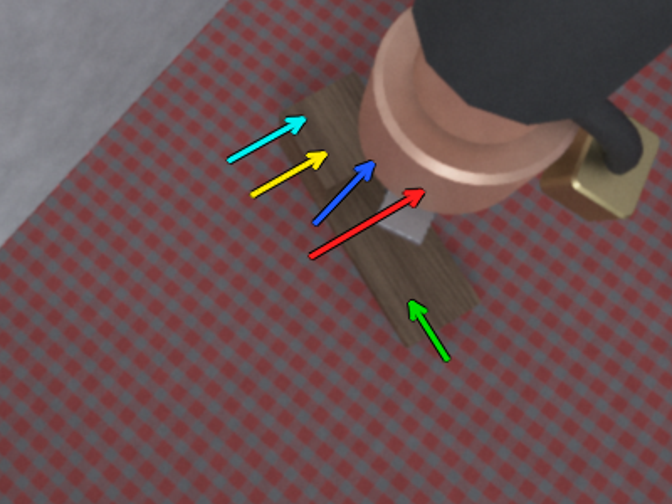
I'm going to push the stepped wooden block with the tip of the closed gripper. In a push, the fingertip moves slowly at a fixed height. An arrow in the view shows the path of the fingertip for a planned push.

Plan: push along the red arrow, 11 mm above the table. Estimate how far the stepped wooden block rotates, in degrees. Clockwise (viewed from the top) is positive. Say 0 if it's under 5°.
-32
